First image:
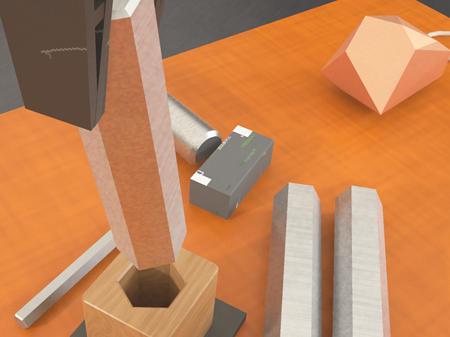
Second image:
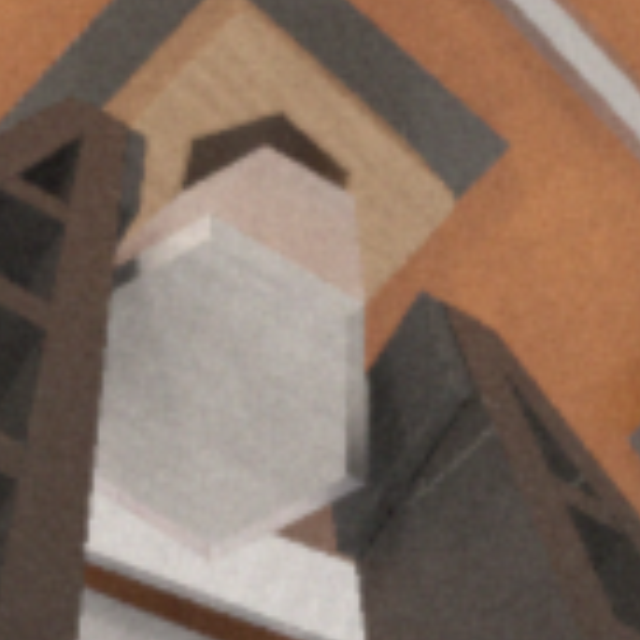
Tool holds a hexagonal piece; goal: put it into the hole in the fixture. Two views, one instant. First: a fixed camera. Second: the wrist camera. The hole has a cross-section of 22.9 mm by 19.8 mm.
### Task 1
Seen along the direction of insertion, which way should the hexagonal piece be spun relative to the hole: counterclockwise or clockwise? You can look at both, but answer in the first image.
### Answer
It should be spun clockwise.
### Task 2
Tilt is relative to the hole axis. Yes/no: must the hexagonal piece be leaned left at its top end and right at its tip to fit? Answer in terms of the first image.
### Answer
no
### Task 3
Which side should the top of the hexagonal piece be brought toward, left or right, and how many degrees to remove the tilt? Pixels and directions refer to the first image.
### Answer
Right, 6.9°
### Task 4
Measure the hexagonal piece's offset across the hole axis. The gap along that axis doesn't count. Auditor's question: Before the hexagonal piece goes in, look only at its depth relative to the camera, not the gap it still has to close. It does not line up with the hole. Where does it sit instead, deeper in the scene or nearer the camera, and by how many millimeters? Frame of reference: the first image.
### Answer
Nearer the camera, 1.4 mm
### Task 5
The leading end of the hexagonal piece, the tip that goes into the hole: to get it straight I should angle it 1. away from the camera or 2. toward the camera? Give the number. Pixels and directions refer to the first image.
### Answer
2
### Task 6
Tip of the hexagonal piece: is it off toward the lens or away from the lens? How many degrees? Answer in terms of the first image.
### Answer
Away from the lens, 8.7°
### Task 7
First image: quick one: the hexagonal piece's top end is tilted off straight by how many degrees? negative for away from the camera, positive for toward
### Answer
+8.7°
